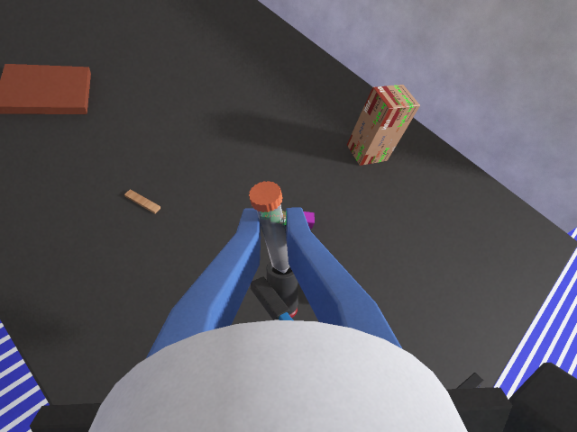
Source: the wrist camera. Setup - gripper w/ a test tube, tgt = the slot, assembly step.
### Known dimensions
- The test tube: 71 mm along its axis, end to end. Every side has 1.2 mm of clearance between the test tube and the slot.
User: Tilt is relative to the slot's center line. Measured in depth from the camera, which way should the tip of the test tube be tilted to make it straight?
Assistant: Toward the camera

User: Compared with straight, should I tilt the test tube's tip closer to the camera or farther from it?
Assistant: Closer to the camera.

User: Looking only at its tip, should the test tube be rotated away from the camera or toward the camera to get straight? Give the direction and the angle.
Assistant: Toward the camera, 20°

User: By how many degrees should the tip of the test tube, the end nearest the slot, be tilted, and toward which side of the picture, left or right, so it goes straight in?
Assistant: 7° to the left

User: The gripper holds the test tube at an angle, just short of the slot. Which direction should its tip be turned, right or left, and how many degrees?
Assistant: Left, 7 degrees

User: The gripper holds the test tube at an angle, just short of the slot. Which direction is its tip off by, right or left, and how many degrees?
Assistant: Right, 7 degrees

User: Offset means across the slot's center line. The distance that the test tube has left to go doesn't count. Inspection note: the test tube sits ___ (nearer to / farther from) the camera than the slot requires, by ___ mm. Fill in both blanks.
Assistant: Nearer to, 9 mm
